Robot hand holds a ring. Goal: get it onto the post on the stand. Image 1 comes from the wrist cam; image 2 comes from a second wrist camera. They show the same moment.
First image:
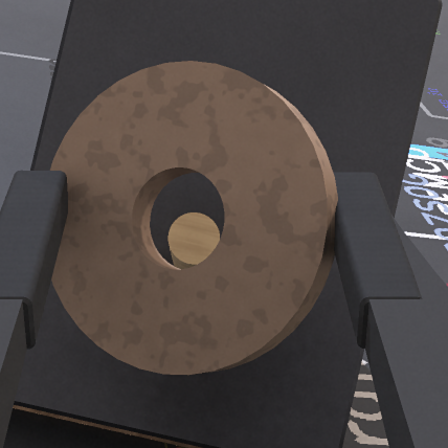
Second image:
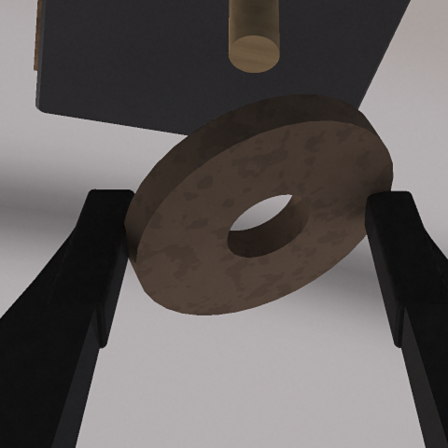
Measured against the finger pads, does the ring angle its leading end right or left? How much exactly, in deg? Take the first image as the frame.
right, 24 degrees

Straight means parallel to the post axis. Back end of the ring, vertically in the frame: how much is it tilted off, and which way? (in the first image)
2°, down

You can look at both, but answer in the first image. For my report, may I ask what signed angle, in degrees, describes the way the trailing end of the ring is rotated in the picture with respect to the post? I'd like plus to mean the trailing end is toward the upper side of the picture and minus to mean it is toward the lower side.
-2°

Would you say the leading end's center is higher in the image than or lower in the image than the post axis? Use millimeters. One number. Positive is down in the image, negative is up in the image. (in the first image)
1.5

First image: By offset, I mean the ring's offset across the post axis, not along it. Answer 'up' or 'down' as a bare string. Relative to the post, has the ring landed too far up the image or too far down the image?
down
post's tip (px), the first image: (194, 238)
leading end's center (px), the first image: (194, 221)
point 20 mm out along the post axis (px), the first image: (193, 225)
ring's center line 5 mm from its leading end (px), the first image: (181, 219)
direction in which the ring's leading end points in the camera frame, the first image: [0.35, -0.02, 0.93]
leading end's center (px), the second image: (253, 199)
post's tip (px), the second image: (254, 54)
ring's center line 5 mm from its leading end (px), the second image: (265, 220)
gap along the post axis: 35.7 mm
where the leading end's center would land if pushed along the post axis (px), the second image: (253, 48)
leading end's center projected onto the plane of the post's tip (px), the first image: (194, 246)

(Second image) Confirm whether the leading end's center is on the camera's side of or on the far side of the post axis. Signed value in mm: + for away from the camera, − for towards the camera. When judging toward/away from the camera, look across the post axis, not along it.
-1.5

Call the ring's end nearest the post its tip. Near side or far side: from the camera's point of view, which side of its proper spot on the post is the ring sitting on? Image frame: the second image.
Near side
